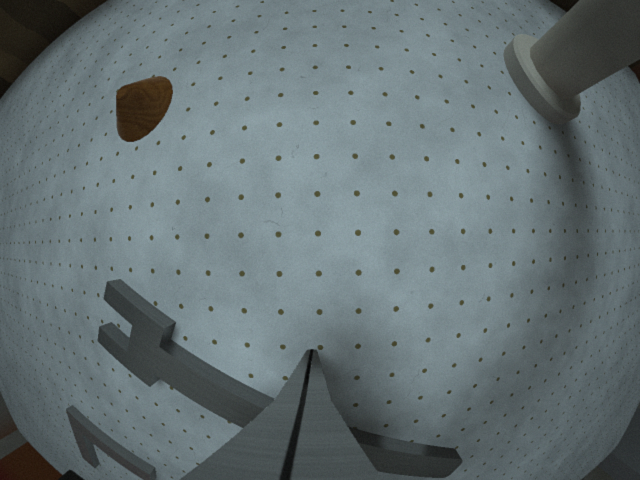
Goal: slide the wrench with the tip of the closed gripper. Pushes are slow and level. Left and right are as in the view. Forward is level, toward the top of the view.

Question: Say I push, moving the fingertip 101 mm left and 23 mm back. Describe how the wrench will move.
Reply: It slides, and turns counterclockwise by about 10° (seen from above).

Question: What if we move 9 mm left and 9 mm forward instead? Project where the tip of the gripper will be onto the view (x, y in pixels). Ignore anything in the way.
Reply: (295, 338)

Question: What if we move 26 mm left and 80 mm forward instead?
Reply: (263, 211)

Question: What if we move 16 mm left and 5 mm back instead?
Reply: (284, 358)
